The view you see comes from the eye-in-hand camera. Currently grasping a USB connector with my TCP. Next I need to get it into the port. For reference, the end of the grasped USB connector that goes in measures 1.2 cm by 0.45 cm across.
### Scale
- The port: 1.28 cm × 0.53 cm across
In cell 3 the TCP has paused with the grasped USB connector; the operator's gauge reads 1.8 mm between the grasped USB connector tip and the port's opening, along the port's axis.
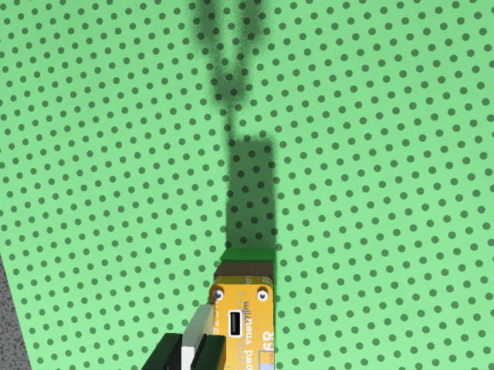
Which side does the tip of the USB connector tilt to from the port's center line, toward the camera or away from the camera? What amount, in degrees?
0 degrees
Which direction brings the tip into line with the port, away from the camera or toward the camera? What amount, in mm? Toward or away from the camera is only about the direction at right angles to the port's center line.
2 mm away
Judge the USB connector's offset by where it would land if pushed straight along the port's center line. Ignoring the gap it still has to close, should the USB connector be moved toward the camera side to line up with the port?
No
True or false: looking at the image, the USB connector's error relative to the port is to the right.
False
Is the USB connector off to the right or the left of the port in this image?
The left
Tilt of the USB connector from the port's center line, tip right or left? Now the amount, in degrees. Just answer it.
0 degrees
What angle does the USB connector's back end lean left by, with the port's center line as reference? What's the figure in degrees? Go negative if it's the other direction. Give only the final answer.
0
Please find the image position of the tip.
(210,312)
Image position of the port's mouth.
(235,323)
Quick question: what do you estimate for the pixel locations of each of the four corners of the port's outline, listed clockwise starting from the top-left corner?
(230,311), (239,311), (240,335), (230,335)
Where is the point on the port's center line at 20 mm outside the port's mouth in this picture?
(230,342)
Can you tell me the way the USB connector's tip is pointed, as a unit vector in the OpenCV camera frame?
[0.07, 0.00, 1.00]
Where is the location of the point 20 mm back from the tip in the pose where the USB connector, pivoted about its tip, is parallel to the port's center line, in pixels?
(202,330)
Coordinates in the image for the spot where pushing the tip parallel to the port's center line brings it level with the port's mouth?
(211,311)
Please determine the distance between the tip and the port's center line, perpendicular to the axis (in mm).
14
